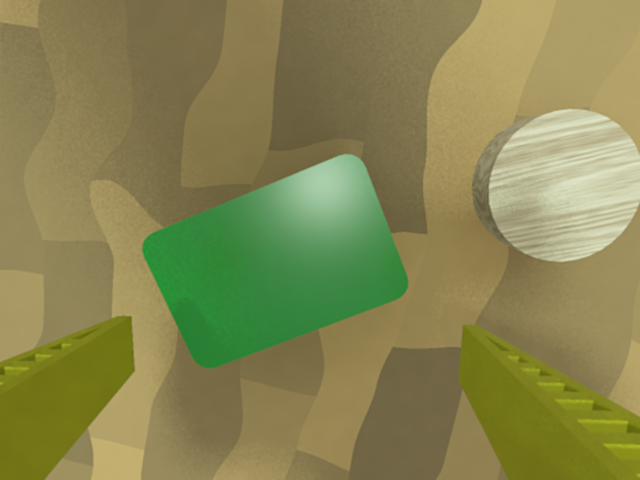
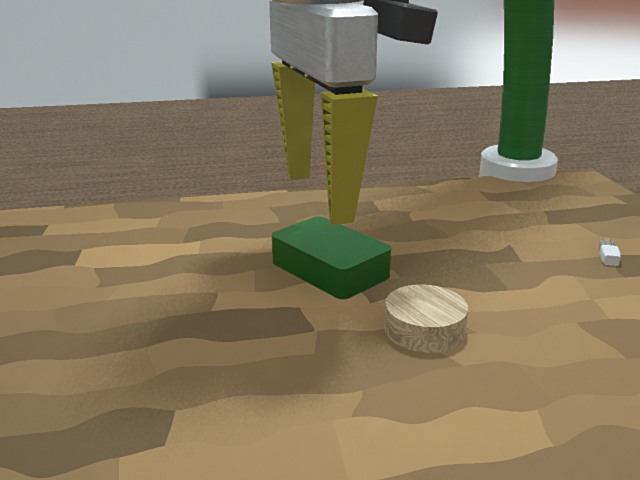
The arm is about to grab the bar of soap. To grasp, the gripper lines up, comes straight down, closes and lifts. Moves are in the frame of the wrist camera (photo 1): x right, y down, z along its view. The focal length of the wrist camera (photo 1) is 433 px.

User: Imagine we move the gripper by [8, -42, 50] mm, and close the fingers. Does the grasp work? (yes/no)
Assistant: no

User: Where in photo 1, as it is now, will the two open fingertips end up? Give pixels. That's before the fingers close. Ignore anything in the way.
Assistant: [203, 212] and [439, 217]
